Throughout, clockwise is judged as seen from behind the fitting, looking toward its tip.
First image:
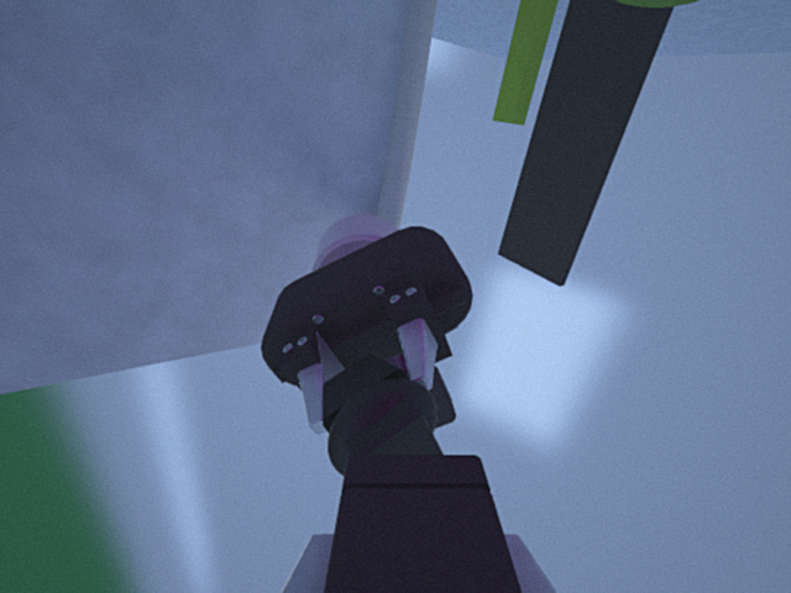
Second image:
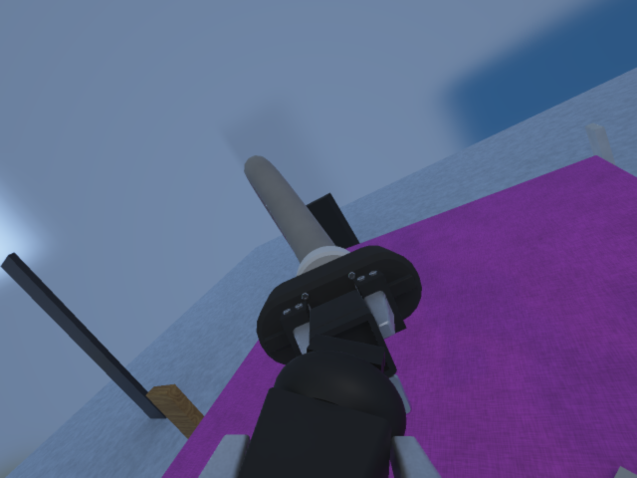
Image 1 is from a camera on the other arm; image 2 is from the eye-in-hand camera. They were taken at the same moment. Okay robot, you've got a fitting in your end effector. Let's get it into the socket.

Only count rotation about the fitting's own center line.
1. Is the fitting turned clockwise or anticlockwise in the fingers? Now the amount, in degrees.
Anticlockwise, 3°
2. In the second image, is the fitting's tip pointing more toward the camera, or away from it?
Away
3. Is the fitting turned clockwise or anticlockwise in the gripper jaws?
Anticlockwise
